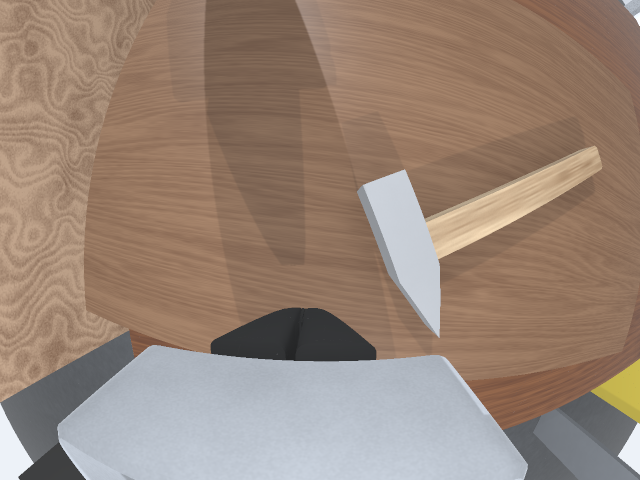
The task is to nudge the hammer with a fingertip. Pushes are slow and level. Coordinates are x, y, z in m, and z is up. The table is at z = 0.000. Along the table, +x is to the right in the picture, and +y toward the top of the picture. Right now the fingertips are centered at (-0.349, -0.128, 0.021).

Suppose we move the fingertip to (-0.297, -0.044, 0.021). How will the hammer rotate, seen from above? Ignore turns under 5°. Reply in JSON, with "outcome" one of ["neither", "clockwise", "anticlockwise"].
{"outcome": "clockwise"}

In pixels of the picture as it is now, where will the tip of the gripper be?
(399, 167)
